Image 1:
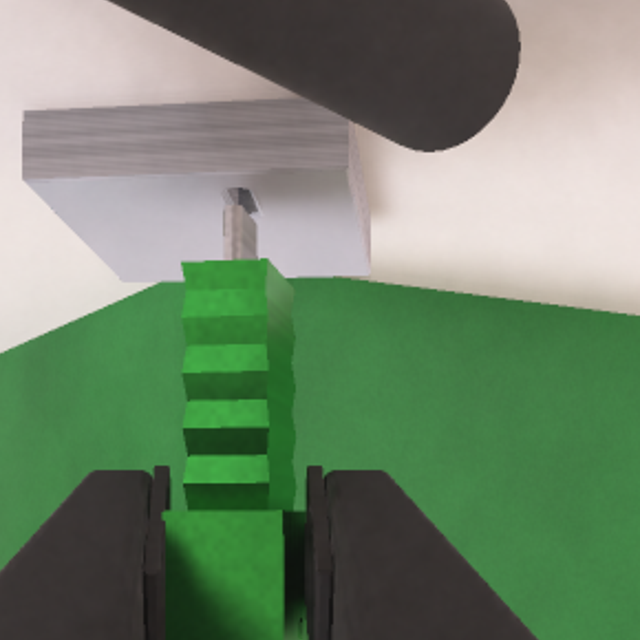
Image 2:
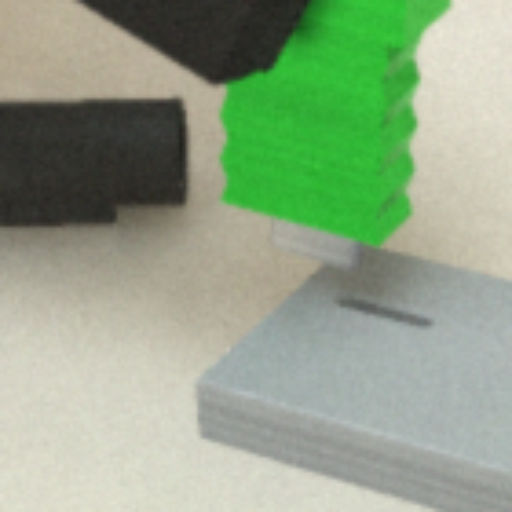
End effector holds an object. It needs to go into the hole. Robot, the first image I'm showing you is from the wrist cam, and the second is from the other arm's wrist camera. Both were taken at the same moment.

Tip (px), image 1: [240, 215]
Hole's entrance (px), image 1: [242, 204]
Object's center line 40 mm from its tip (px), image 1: [243, 564]
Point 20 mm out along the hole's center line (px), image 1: [242, 367]
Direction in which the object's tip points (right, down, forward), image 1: [-0.01, -1.00, -0.01]
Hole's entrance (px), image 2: [385, 308]
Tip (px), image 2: [314, 255]
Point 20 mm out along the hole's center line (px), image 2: [383, 163]
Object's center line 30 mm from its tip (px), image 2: [320, 34]
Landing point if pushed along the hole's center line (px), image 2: [315, 285]
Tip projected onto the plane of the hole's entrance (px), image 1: [240, 179]
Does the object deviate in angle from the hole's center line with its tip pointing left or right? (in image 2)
Left
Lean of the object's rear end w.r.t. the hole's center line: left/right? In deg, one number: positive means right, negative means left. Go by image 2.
3
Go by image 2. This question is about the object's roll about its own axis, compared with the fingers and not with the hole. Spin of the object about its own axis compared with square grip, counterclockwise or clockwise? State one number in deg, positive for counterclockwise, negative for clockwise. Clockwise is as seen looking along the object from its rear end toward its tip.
10
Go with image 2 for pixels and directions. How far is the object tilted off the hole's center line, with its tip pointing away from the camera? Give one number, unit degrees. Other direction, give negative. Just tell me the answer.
2
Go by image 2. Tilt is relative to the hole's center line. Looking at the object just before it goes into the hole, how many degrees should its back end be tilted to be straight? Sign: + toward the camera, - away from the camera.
-2°
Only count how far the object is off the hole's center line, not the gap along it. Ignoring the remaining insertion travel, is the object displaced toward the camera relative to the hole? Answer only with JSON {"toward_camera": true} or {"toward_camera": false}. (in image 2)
{"toward_camera": false}
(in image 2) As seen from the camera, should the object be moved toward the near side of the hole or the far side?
near
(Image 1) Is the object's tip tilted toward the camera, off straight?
Yes.
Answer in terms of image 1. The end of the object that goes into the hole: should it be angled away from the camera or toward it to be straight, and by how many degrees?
Away from the camera, 3°
